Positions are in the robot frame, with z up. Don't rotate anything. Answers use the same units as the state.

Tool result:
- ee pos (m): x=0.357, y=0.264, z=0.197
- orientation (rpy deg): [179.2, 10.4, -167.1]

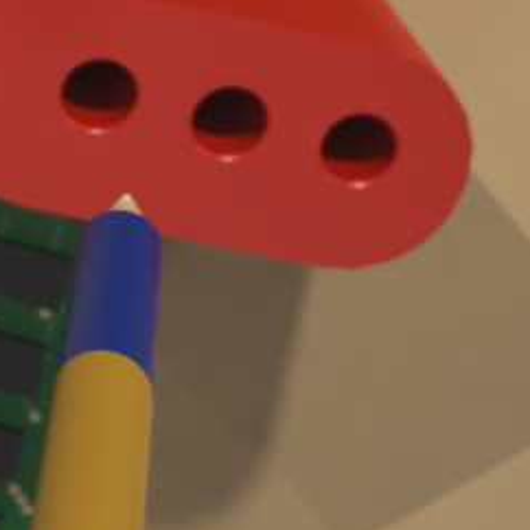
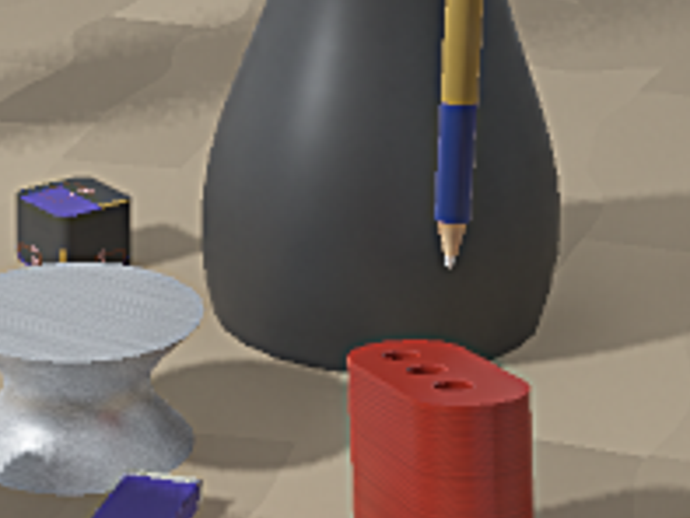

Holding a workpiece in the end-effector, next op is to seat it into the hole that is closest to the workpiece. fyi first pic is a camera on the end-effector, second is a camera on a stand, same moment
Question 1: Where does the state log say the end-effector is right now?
x=0.357, y=0.264, z=0.197
